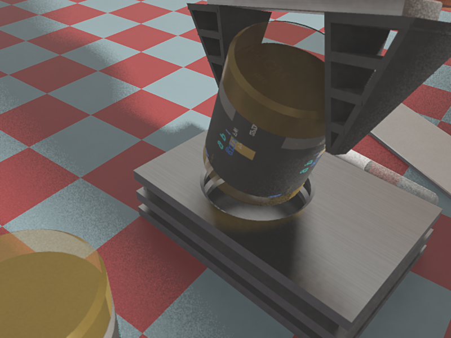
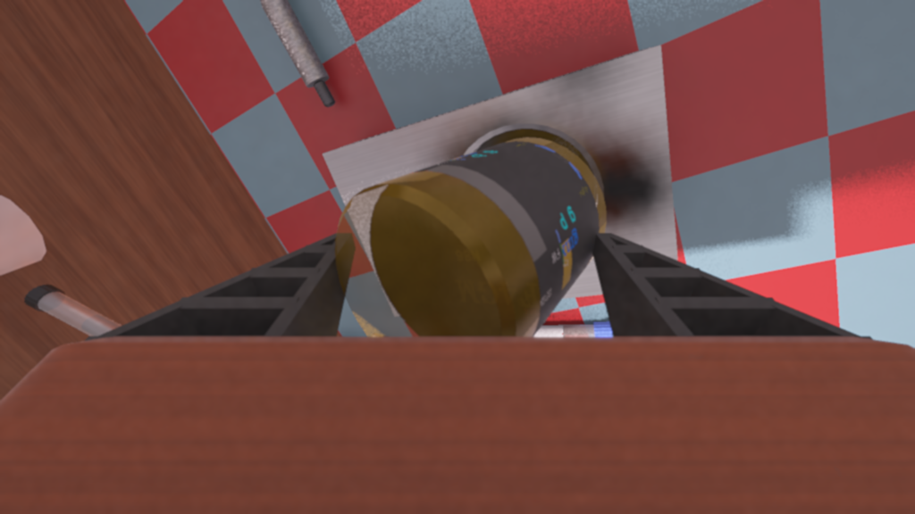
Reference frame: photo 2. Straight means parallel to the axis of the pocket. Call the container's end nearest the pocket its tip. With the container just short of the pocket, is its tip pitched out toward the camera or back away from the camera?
Out toward the camera
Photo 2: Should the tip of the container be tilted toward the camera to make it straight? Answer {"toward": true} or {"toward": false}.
{"toward": false}
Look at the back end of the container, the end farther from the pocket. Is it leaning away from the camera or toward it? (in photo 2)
Away
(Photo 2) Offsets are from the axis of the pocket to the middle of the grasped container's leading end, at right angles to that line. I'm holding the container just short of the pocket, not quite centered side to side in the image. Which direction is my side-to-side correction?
Leftward.
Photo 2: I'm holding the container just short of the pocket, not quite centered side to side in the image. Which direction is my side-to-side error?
Rightward.
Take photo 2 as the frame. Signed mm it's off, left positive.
-4 mm
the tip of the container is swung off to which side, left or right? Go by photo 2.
right
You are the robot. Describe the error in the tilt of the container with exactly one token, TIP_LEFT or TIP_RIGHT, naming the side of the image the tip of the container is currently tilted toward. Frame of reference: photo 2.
TIP_RIGHT
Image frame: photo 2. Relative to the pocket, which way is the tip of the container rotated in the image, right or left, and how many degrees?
Right, 19 degrees
